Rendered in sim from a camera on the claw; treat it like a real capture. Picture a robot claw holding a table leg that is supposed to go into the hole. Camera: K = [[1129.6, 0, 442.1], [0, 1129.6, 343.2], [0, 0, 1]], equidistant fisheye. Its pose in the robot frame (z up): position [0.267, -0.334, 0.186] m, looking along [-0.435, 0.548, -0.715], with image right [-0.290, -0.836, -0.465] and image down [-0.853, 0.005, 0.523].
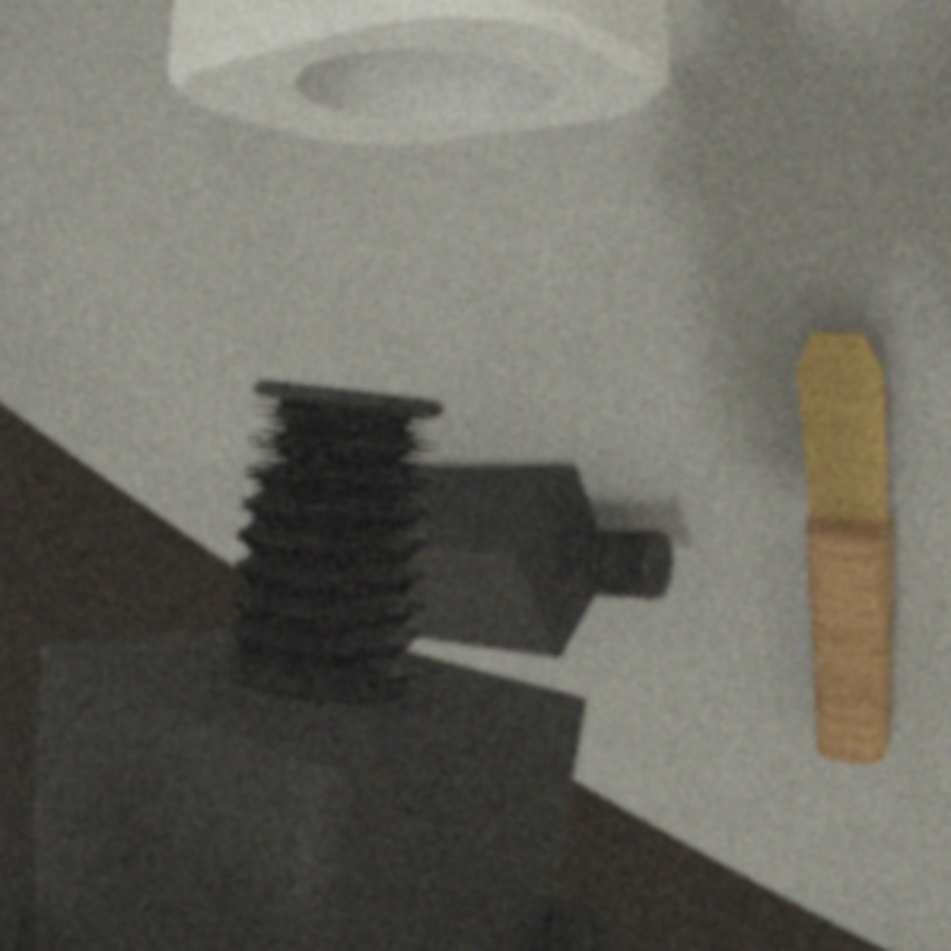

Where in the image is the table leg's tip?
[349, 390]
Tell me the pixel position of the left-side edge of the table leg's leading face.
[260, 379]
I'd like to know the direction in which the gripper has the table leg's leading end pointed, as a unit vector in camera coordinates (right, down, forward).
[0.11, -0.99, 0.06]
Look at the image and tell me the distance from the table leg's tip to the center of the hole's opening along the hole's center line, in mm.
19
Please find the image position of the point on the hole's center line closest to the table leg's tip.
[413, 387]
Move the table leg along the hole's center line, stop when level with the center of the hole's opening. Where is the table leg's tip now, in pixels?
[359, 158]
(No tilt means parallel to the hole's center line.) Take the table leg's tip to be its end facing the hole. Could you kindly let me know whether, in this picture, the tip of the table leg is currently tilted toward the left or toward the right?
The tip is tilted toward the right.
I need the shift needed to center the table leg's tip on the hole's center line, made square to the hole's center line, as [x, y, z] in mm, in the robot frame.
[8.2, -16.0, 11.5]
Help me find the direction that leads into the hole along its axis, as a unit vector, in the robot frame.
[0.82, 0.00, -0.58]
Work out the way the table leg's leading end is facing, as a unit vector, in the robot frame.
[0.78, -0.07, -0.62]
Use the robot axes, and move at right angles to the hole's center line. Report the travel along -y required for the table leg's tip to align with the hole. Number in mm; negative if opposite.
16
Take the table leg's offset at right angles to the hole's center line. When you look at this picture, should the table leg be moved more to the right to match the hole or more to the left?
right
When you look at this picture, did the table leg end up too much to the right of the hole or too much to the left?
left
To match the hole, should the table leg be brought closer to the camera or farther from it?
Closer
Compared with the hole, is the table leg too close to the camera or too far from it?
Too far
